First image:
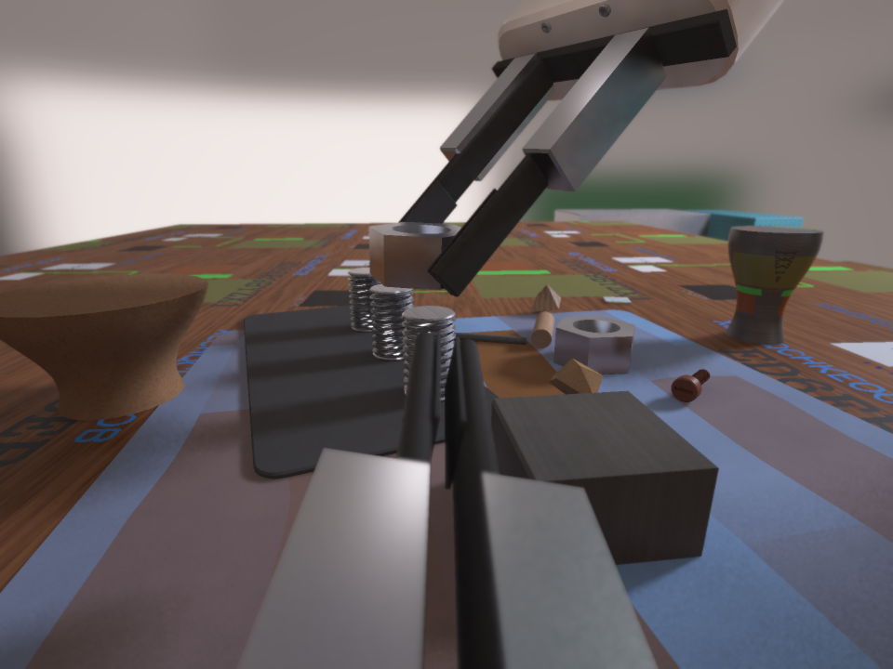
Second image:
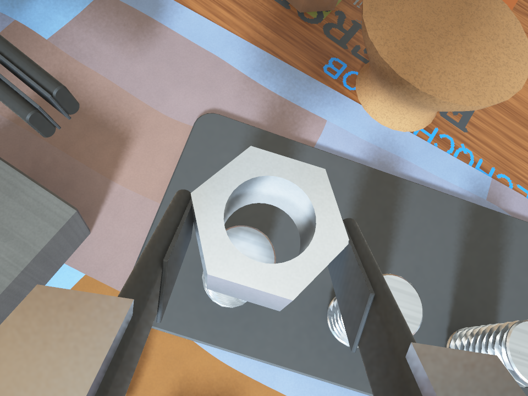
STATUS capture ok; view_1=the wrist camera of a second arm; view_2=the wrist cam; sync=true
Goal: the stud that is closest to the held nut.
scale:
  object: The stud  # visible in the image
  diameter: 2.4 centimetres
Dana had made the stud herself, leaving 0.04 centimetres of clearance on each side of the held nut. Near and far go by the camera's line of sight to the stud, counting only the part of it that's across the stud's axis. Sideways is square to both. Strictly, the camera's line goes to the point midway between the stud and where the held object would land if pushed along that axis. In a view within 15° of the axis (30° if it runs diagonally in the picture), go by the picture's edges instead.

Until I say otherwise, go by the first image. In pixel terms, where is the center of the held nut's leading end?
(420, 277)

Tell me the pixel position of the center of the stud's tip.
(428, 312)

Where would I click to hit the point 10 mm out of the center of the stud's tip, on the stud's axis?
(428, 289)

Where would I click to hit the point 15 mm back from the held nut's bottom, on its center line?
(421, 242)

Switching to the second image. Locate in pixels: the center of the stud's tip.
(243, 256)

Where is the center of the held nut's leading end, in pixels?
(261, 240)

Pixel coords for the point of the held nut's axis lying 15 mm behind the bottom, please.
(267, 224)

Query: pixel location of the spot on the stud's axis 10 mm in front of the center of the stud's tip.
(247, 249)

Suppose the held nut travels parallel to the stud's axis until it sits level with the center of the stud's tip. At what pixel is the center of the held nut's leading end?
(253, 252)

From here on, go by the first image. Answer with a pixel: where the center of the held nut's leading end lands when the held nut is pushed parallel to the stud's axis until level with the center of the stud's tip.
(420, 311)

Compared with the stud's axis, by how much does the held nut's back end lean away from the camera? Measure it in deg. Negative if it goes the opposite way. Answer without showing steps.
-3

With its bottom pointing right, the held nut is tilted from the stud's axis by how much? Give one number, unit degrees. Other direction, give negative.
-2

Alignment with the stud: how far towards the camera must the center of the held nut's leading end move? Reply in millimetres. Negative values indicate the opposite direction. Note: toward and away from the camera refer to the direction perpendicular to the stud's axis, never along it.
1.7

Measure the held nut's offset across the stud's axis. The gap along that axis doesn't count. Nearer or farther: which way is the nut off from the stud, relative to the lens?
Farther
